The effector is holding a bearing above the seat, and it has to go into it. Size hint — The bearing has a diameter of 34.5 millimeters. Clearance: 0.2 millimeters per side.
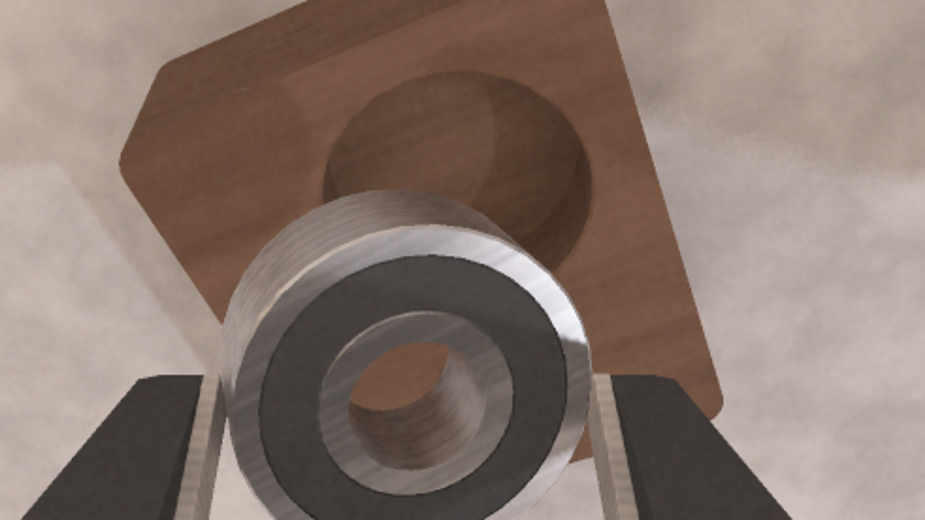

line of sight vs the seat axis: 30°
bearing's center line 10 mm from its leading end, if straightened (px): (386, 417)
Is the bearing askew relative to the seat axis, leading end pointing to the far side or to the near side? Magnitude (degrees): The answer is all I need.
15° to the far side
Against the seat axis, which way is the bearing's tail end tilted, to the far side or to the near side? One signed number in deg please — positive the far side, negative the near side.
-15
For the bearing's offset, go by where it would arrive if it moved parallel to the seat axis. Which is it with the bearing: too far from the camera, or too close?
Too close to the camera, 1.5 mm.
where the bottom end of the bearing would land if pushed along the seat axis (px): (391, 194)
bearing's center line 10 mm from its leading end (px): (409, 392)
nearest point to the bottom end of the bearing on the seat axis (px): (468, 362)
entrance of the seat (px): (457, 203)
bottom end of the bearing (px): (387, 353)
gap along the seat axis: 32.8 mm
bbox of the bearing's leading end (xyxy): [221, 189, 544, 497]
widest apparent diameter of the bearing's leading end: 331 px
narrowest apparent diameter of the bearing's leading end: 299 px
